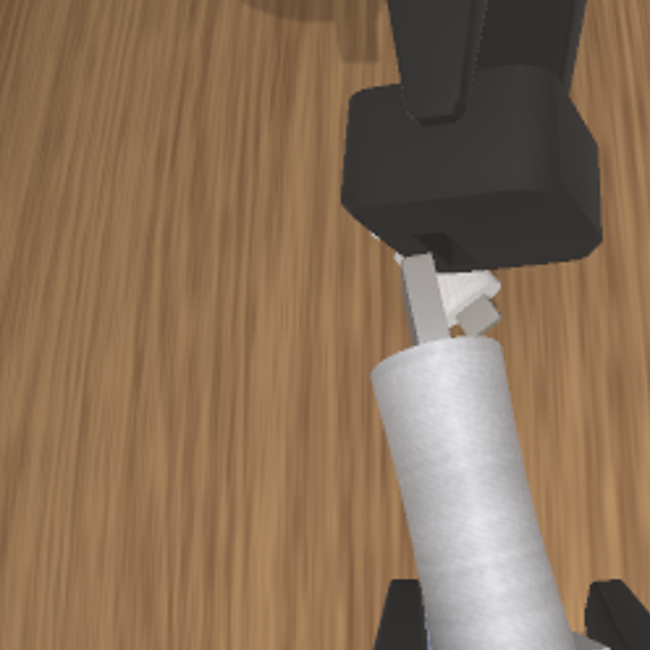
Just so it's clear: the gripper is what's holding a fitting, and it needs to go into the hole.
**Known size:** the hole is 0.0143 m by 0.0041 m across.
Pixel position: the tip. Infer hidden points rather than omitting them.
(415, 271)
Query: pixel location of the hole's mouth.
(447, 251)
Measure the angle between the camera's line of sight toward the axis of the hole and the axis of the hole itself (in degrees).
71°
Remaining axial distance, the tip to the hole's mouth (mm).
10.9 mm
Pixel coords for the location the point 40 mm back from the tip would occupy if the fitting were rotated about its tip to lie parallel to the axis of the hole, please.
(398, 632)
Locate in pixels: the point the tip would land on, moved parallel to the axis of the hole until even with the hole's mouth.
(419, 182)
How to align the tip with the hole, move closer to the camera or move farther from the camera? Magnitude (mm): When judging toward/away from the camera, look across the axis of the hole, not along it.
farther, 24.1 mm
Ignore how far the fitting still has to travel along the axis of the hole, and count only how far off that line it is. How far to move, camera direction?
24.1 mm away from the camera.
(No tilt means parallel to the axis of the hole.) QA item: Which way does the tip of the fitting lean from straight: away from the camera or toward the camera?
The tip leans 2° toward the camera.
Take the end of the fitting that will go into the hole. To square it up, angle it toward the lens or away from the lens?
Away from the lens
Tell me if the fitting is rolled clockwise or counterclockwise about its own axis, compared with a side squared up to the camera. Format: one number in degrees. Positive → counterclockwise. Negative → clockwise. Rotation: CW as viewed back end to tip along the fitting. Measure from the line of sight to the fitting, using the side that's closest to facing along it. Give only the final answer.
-4
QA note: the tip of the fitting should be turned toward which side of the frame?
Right
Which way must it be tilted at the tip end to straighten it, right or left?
right
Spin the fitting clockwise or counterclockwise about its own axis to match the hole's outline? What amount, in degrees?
counterclockwise, 23°
